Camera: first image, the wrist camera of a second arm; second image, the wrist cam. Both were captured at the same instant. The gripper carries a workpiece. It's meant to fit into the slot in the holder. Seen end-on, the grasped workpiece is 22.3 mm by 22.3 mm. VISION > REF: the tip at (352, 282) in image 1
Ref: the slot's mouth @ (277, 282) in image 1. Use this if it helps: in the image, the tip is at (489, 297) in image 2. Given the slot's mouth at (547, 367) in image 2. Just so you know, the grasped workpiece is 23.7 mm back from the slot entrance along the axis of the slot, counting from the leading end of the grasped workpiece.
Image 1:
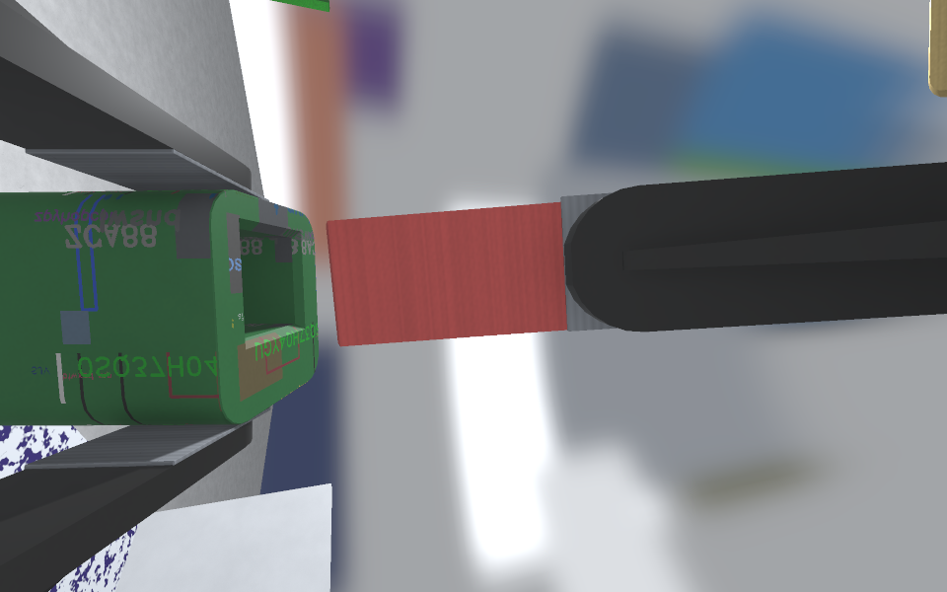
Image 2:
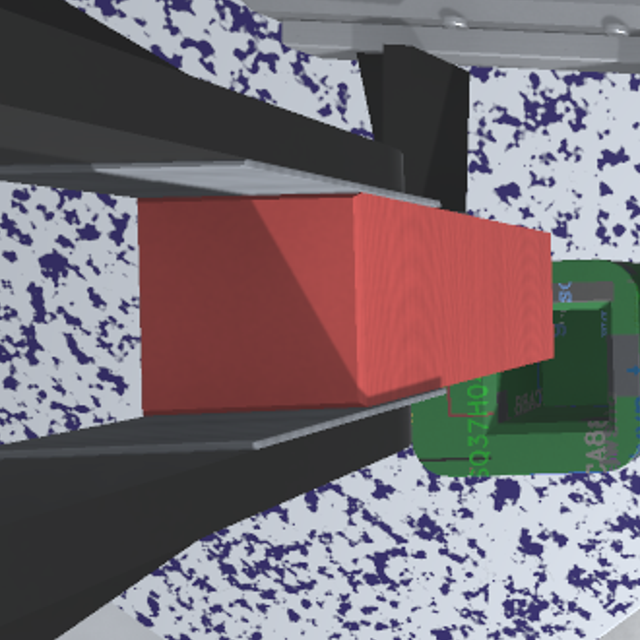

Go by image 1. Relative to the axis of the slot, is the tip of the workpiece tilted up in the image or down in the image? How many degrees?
down, 4°
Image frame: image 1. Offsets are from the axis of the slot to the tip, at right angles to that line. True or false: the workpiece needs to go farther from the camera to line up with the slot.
True
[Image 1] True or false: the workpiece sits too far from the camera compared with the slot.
False
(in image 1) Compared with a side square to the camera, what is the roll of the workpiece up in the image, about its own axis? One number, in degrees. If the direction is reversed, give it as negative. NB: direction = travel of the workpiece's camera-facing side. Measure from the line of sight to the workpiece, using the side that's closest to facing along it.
0
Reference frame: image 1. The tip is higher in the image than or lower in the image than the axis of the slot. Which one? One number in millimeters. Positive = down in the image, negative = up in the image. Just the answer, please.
+0.2
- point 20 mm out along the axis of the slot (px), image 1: (357, 281)
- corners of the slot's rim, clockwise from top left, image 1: (244, 228), (298, 237), (301, 323), (250, 338)
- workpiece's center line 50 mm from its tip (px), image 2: (294, 302)
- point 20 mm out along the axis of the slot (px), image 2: (501, 379)
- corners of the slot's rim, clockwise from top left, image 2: (489, 312), (602, 308), (605, 422), (493, 425)
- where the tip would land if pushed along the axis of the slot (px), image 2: (546, 294)
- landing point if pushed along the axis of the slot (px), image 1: (237, 283)
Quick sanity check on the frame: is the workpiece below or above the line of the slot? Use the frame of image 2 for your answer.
Above
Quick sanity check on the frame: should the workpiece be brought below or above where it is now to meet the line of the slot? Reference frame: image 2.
Below
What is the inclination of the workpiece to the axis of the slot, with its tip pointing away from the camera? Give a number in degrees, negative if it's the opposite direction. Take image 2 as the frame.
+4
